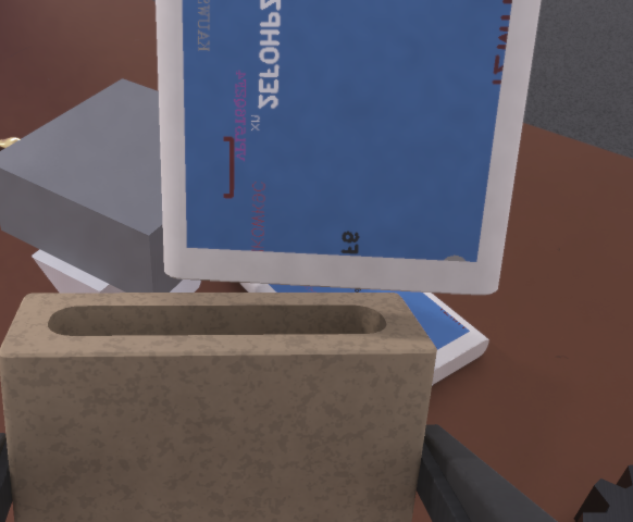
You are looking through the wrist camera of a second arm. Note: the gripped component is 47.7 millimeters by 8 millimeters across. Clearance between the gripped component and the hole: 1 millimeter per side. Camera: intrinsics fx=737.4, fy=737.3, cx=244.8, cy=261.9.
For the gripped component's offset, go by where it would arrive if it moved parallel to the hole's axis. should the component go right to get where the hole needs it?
no
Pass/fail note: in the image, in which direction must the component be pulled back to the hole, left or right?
Left
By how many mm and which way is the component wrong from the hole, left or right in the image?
15.3 mm right
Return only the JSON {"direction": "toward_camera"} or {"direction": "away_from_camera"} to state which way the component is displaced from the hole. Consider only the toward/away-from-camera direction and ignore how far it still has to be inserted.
{"direction": "away_from_camera"}
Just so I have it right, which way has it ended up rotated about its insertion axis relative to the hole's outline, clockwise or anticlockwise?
Clockwise
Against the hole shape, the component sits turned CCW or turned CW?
CW
